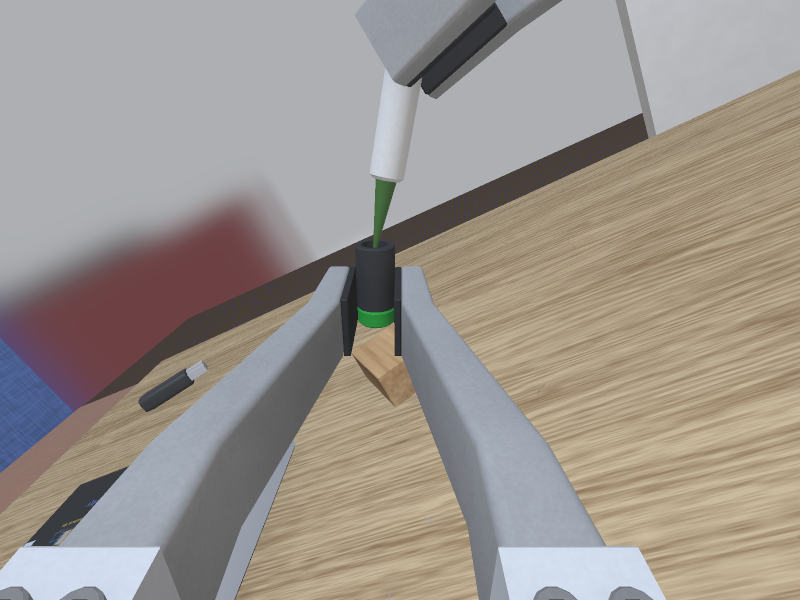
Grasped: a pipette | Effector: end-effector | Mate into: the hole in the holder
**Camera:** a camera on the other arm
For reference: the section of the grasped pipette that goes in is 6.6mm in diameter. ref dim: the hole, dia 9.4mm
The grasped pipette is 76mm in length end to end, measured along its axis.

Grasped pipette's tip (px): (375, 247)
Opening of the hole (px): (374, 244)
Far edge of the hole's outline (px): (374, 240)
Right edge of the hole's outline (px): (388, 244)
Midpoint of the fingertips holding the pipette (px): (399, 60)
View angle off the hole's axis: 74°
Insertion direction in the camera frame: [0.00, 0.92, 0.40]

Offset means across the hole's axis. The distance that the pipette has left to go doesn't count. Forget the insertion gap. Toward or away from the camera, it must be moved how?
Away from the camera

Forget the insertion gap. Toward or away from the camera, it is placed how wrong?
Too much toward the camera

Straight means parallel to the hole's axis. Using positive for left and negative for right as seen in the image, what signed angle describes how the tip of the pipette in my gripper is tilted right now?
10°

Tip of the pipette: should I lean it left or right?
Right.
